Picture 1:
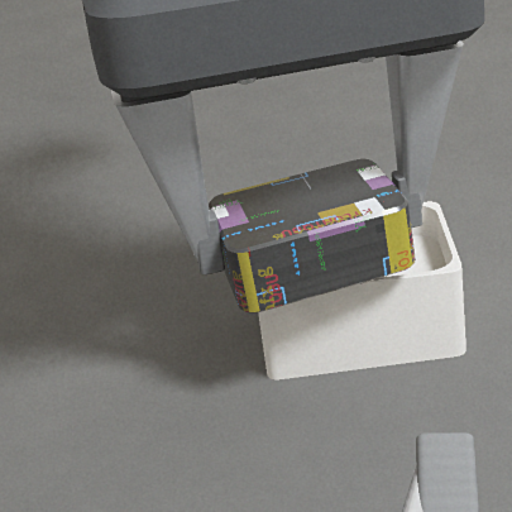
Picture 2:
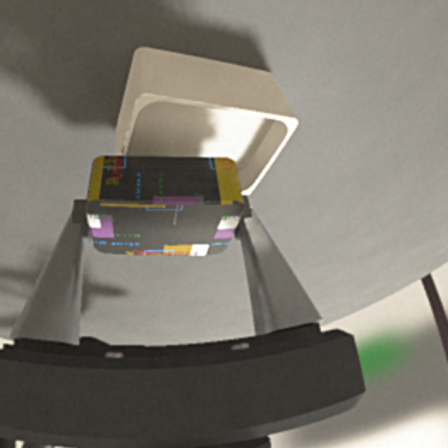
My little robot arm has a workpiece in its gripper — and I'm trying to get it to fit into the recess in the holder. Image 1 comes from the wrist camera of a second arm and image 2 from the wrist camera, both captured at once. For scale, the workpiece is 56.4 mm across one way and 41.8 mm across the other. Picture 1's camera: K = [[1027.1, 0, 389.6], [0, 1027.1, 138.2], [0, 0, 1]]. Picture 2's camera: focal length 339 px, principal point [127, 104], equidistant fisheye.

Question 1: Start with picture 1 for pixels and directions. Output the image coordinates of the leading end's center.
[316, 261]
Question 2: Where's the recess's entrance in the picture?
[353, 244]
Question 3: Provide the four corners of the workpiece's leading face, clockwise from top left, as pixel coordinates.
[221, 256], [376, 214], [417, 267], [245, 316]
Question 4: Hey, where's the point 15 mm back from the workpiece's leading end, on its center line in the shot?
[308, 220]
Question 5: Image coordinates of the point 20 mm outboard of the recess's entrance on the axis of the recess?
[348, 190]
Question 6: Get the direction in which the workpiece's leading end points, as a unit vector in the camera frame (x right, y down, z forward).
[0.12, 0.91, 0.40]
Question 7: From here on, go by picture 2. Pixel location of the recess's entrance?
[204, 155]
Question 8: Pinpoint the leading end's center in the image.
[162, 187]
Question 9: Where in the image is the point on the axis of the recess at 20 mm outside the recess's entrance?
[212, 195]
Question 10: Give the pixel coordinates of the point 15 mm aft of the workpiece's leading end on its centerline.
[163, 218]
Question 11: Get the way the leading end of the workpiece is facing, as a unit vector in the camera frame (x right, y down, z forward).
[0.05, -0.63, 0.77]
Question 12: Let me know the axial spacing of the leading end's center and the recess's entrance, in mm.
5
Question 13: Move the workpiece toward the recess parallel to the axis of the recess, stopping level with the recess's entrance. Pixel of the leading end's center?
[161, 178]
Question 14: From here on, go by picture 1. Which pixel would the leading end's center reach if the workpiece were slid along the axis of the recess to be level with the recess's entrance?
[317, 274]
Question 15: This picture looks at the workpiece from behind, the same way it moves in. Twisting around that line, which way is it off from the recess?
Counterclockwise.
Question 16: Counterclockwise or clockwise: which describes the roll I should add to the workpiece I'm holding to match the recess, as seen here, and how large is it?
Clockwise, 12°.
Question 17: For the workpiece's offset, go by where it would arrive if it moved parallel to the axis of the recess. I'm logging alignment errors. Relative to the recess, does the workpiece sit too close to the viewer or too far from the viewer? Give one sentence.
It sits too close to the viewer.
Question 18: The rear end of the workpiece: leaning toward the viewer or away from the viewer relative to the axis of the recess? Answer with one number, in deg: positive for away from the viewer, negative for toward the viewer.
-1
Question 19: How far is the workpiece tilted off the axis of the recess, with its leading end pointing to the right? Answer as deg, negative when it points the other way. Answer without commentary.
3
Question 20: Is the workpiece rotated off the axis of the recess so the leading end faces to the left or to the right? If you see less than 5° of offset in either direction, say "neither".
neither
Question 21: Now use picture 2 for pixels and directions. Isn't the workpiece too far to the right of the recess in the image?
No
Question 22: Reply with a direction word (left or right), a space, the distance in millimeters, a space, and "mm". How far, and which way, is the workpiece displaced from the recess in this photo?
left 19 mm
